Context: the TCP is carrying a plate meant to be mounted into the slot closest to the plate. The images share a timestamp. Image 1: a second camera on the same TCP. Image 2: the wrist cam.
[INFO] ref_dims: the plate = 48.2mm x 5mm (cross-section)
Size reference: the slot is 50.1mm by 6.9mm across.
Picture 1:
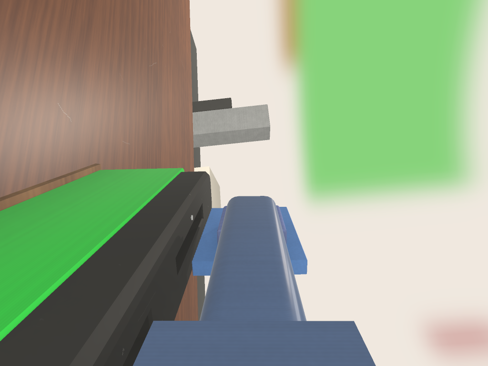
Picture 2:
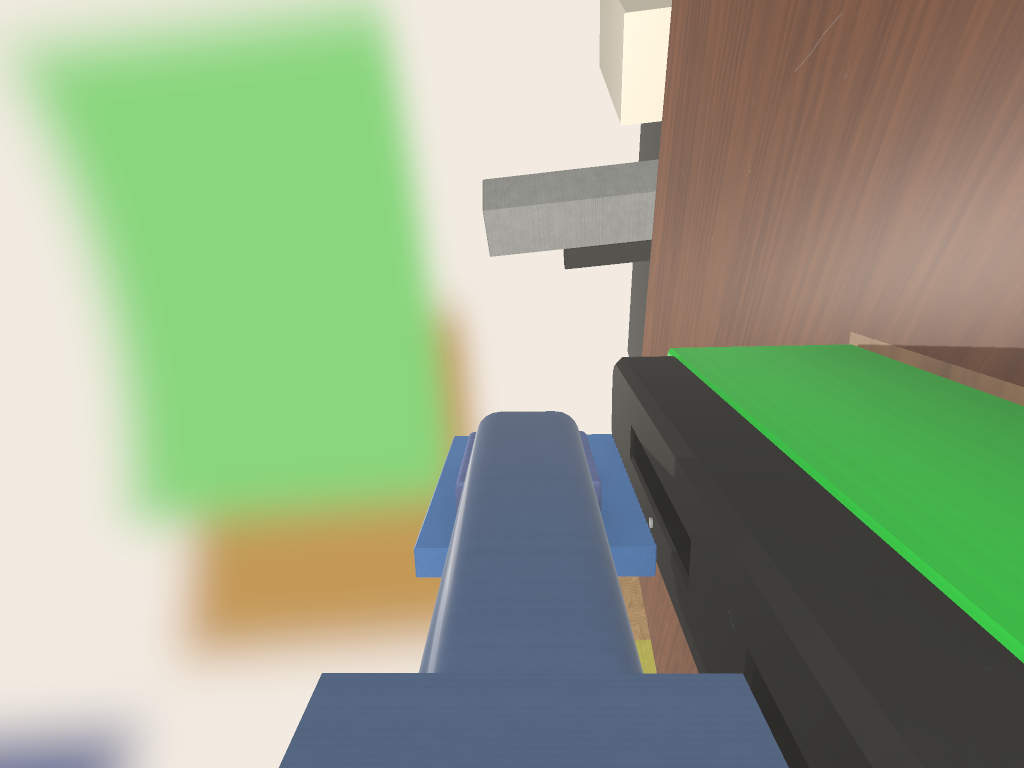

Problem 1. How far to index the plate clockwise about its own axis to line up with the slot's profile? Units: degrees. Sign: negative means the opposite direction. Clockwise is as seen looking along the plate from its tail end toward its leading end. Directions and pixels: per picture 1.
0
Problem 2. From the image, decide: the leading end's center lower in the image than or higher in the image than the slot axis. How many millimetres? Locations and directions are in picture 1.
1 mm lower
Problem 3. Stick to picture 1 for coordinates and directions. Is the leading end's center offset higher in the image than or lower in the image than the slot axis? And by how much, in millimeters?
1 mm lower
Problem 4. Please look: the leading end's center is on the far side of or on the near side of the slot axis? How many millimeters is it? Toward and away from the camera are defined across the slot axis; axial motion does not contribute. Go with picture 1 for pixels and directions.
1 mm to the near side
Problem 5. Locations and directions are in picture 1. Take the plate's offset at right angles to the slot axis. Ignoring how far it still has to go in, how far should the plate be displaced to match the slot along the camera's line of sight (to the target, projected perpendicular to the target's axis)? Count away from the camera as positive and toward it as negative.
+1 mm
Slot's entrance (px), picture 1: (192, 233)
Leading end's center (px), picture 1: (204, 235)
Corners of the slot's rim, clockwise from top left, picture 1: (202, 204), (203, 218), (178, 278), (176, 258)
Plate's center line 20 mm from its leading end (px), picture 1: (254, 234)
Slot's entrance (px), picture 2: (653, 489)
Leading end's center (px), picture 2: (629, 490)
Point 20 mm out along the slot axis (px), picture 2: (547, 490)
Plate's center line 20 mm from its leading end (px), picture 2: (522, 491)
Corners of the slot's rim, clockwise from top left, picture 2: (631, 428), (689, 541), (687, 583), (630, 456)
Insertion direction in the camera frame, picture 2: [1.00, -0.02, -0.03]
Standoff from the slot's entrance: 5 mm
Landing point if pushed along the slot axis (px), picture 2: (654, 490)
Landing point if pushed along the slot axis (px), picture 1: (192, 235)
